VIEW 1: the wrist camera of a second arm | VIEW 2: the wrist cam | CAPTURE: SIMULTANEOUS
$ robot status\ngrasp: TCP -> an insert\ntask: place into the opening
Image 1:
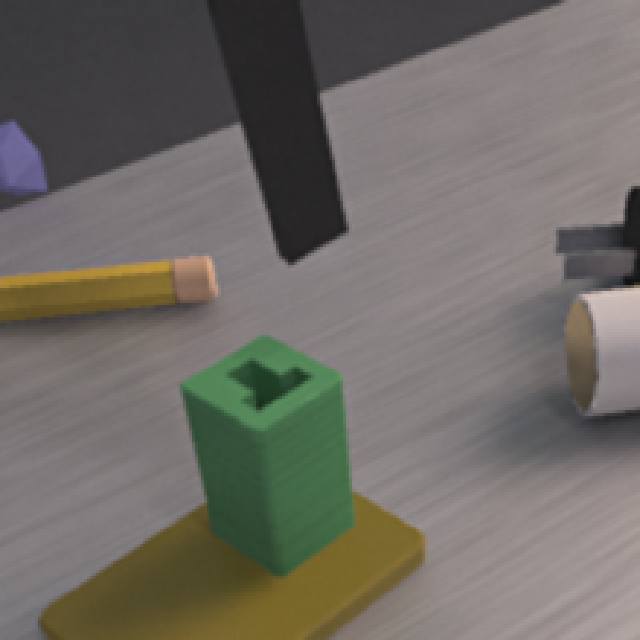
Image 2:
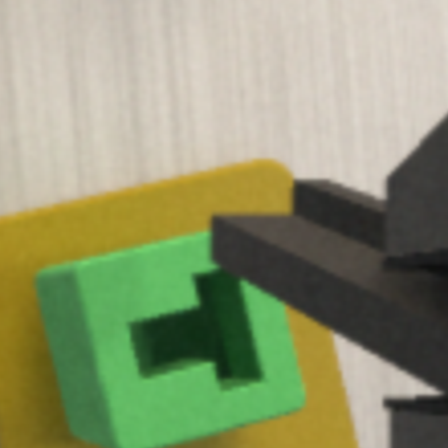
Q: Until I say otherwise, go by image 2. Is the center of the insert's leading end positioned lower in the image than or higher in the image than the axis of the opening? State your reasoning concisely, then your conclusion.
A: Tip at [265, 236], opening at [193, 338]
Gap along the axis ≈ 24.4 mm
Pushed straight in, it lands at [213, 245]
Its miss has a component of 93.1 px toward the top of the picture
Scale that way ≈ 9.2 px/mm
Offset = 93.1 / 9.2 = 10.1 mm
Answer: higher

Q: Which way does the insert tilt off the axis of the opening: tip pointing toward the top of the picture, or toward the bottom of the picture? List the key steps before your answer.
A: Tip at [265, 236]
30 mm back along its center line: [369, 286]
If it were straight, that would be at [350, 222]
The difference has a component of 63.3 px toward the bottom of the picture
At about 11.96 px/mm, that's 63.3 / 11.96 = 5.3 mm
Its back end leans asin(5.3 / 30) = 10° that way, so its tip points toward the top of the picture
Answer: up

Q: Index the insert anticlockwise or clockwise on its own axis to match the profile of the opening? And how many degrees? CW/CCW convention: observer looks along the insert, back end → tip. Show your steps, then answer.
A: Across its tip, its midline runs from [264, 289] to [267, 183]
Matched to the opening, that would run from [275, 287] to [256, 184]
So it's rolled about 13° clockwise
Answer: 13 degrees anticlockwise

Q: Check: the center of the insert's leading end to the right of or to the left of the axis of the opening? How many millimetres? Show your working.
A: Tip at [265, 236], opening at [193, 338]
Gap along the axis ≈ 24.4 mm
Pushed straight in, it lands at [213, 245]
Its miss has a component of 19.9 px to the right
Scale that way ≈ 9.07 px/mm
Offset = 19.9 / 9.07 = 2.2 mm
Answer: 2.2 mm right
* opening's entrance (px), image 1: [260, 379]
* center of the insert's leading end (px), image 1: [301, 235]
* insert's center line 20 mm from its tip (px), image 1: [271, 117]
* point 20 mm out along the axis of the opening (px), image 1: [244, 275]
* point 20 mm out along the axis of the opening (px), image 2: [233, 340]
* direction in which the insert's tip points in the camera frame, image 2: [-0.37, -0.16, 0.91]
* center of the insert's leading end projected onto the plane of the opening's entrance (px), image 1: [315, 365]
